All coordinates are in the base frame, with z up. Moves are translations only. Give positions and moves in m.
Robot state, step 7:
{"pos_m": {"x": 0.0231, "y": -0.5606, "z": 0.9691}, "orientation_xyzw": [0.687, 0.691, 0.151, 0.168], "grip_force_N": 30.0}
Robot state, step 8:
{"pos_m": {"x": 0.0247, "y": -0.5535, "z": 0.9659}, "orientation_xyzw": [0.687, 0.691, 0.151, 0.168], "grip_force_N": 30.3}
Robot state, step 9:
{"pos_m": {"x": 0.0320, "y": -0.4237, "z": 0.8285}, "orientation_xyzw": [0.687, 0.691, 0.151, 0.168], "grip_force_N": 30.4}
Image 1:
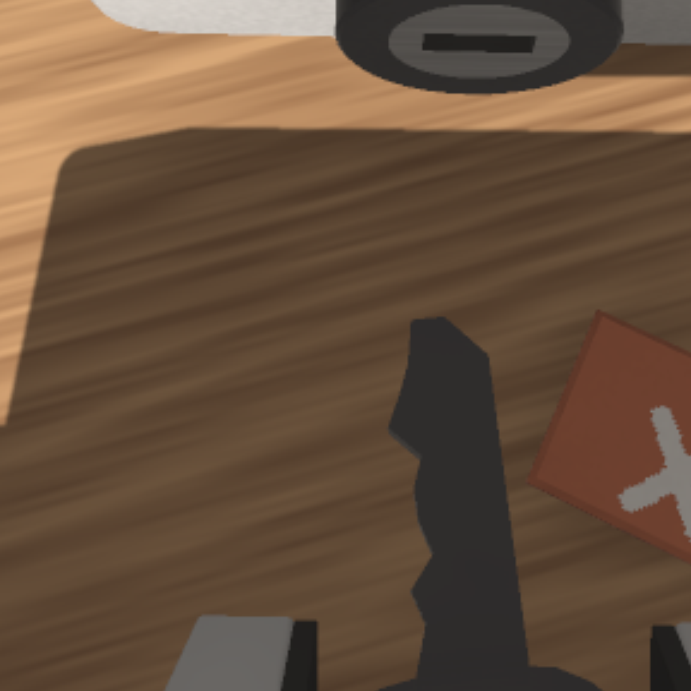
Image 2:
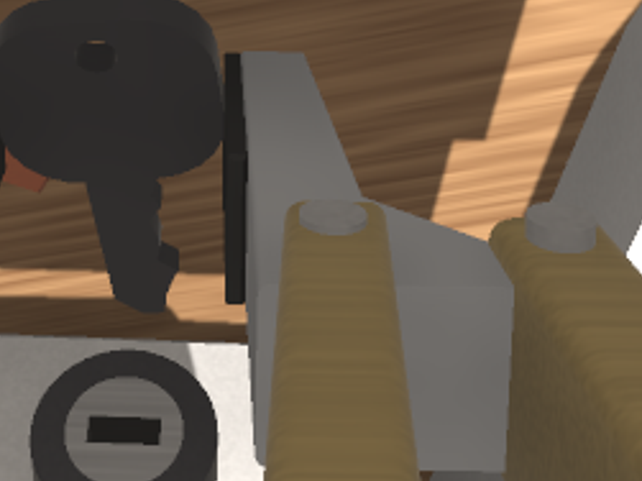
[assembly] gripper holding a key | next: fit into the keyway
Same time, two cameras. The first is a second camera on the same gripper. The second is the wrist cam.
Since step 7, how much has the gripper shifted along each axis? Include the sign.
{"x": 0.0089, "y": 0.1369, "z": -0.1406}
